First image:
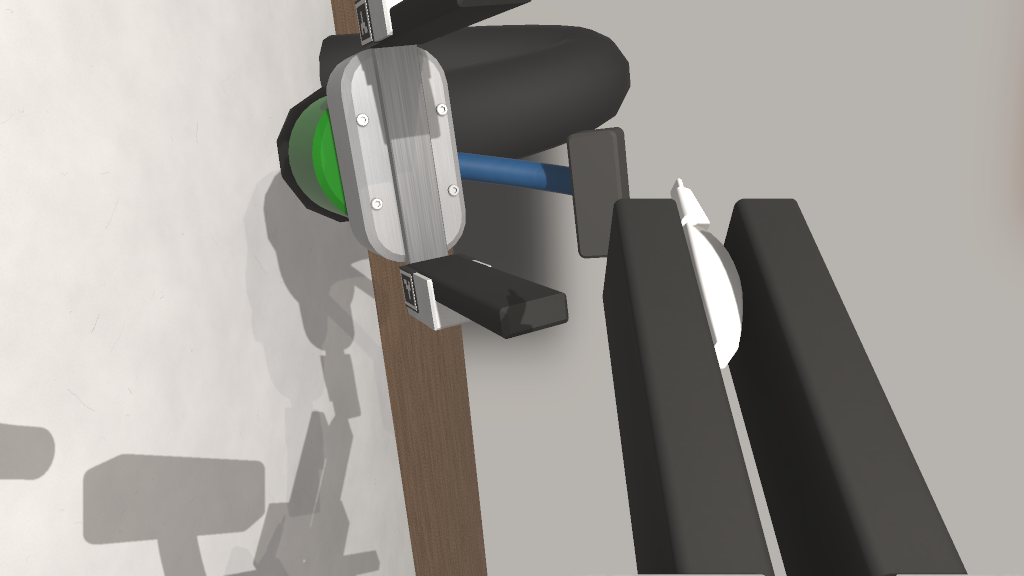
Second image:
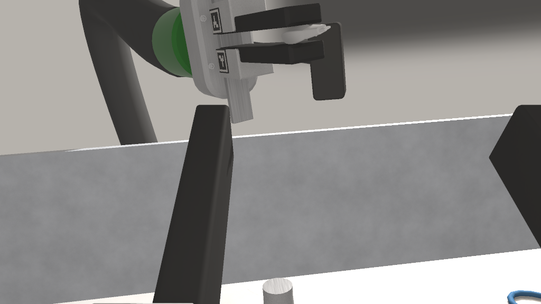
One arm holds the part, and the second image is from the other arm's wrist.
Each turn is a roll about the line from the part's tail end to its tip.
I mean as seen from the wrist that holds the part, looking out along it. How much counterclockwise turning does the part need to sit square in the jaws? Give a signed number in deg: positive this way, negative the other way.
18
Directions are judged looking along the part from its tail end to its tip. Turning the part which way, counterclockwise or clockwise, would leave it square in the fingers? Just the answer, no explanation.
Counterclockwise
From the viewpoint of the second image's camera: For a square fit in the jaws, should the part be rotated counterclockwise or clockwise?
Clockwise
